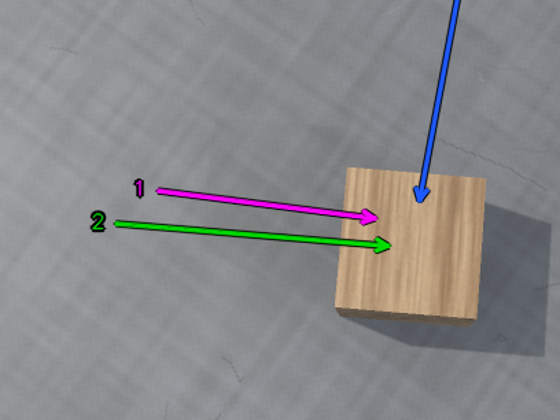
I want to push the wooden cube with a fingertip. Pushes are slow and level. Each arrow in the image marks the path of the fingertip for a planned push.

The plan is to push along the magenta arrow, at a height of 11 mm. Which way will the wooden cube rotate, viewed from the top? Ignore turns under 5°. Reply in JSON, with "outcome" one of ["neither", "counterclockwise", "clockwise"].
{"outcome": "clockwise"}
